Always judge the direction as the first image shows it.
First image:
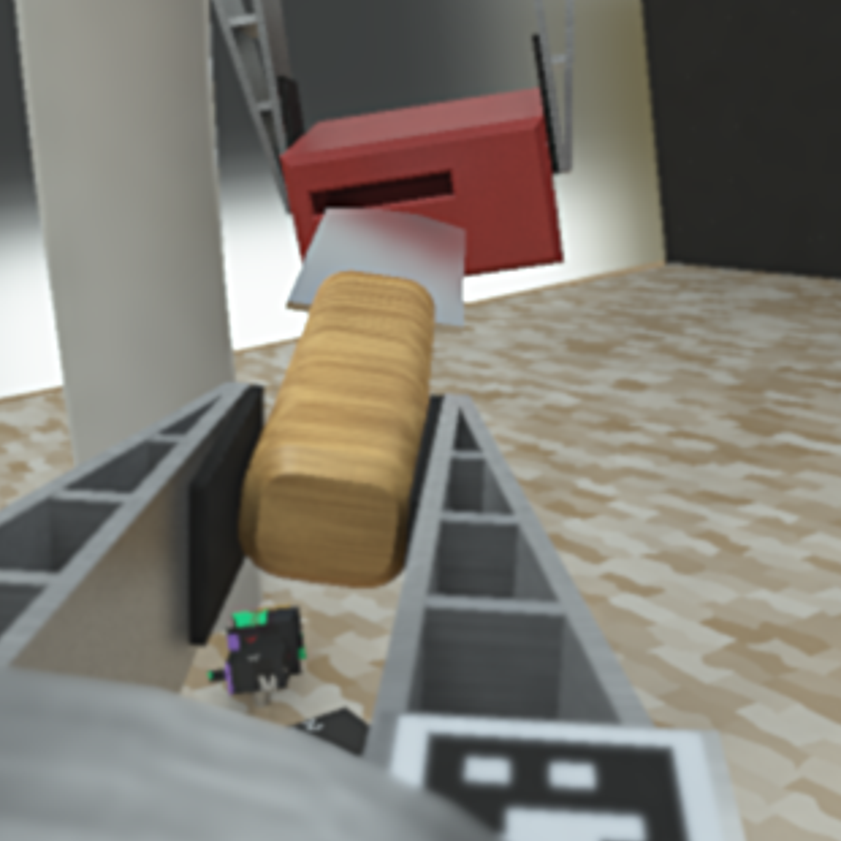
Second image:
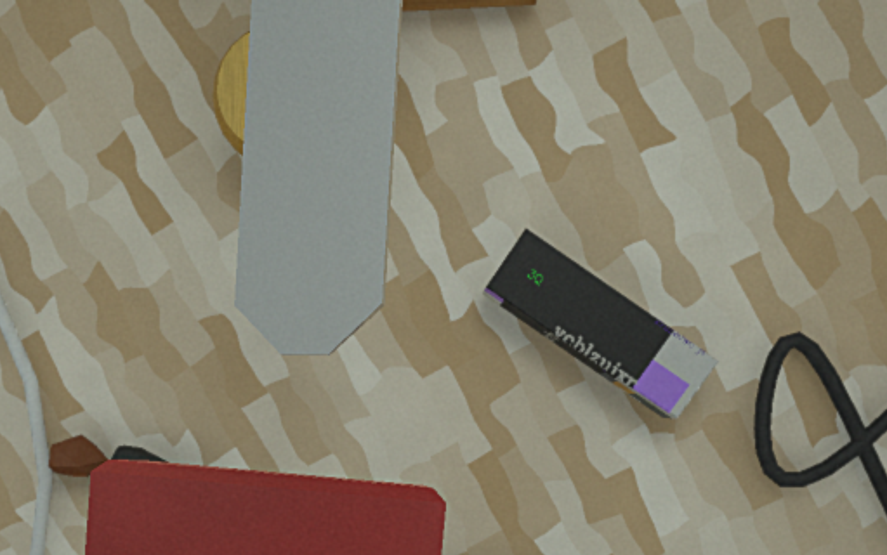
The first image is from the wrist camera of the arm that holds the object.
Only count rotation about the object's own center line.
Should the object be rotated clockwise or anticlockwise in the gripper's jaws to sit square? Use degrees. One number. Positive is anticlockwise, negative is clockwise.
6
